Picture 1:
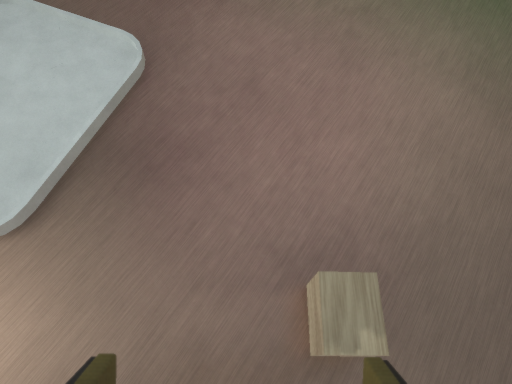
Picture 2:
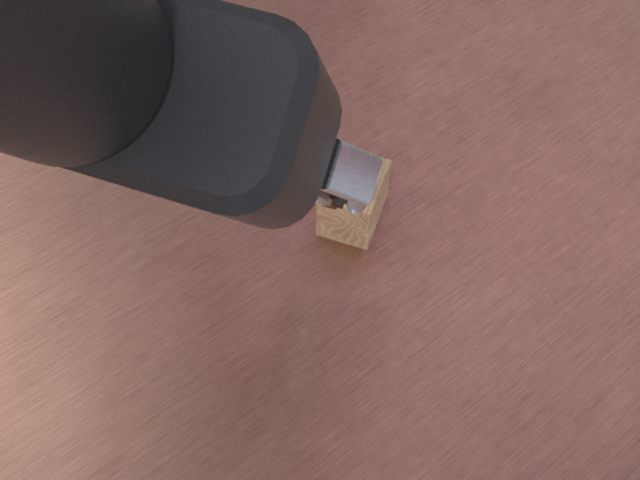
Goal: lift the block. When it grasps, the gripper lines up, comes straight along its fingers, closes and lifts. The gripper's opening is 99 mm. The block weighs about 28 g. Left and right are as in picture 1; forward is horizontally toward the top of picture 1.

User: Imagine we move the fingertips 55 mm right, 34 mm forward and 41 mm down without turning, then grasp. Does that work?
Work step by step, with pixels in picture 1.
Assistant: Open fingertips: (252, 303) and (427, 306)
Their height above the table: 20 mm
Way in: clear.
The fingers overlap it by 23 mm from their tips.
Width at the pads: 31 mm
Once gripped, the pads press on it head-on.
Weight: about 28 g
Center of mass: (342, 315)
The pads can hold that.
Answer: Yes
